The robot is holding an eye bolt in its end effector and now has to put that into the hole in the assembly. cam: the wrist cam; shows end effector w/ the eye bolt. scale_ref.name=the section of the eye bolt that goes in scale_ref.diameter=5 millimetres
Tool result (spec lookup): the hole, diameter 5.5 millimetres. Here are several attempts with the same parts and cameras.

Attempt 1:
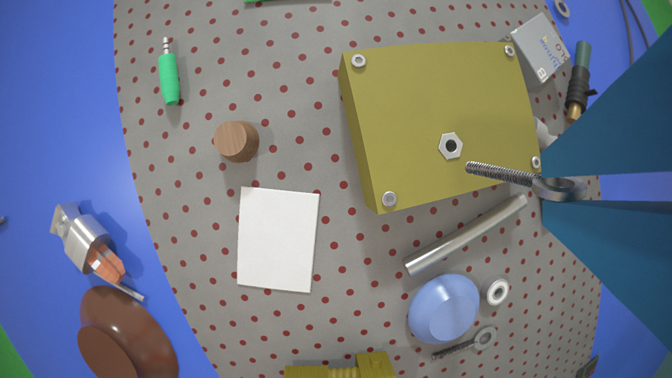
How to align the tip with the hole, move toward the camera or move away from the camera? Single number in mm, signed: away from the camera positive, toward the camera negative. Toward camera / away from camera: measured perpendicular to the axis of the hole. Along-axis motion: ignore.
-0.3

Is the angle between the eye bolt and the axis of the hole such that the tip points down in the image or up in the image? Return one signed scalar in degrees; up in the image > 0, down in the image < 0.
+11

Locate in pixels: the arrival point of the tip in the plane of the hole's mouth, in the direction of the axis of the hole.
[454, 167]

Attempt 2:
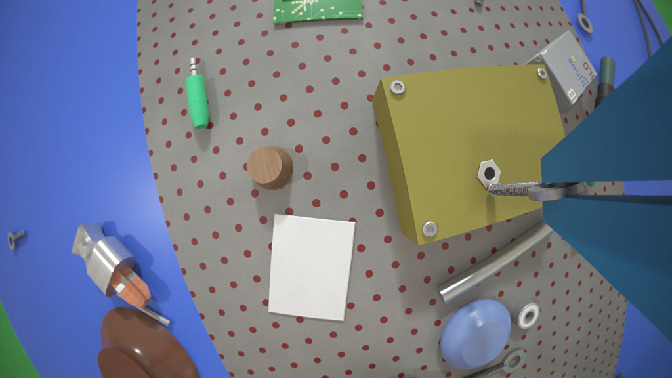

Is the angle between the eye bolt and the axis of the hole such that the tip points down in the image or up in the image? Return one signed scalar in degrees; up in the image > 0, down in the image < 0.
0

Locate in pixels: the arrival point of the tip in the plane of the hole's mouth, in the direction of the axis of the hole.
[490, 189]

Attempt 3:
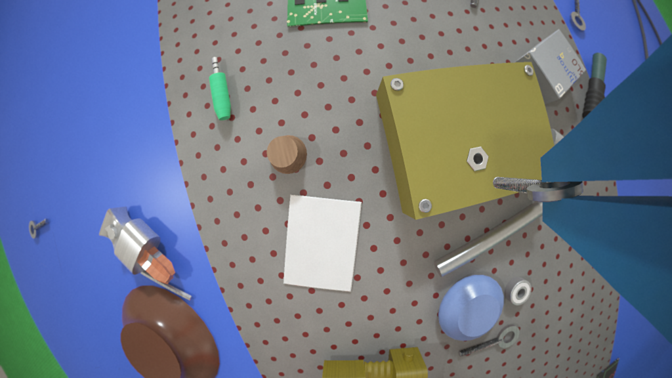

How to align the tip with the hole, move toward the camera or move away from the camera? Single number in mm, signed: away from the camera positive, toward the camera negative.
+1.7

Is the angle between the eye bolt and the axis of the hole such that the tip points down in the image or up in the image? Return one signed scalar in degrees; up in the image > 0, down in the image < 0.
+2

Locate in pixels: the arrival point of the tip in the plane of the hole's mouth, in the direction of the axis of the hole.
[477, 182]

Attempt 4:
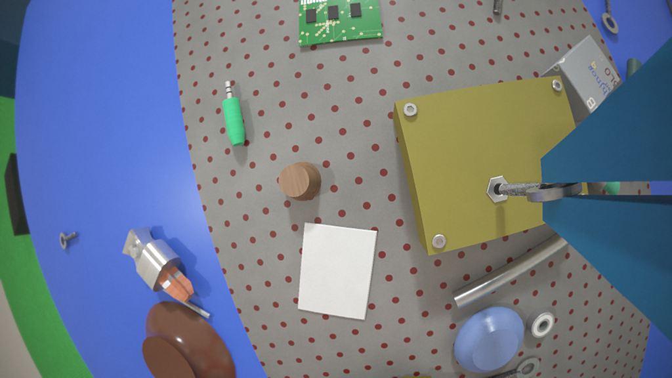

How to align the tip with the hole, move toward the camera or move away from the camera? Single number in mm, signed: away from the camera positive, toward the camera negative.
+0.1

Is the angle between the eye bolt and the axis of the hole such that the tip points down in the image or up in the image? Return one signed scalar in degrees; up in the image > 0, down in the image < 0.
0

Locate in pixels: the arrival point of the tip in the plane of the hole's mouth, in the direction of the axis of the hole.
[499, 189]
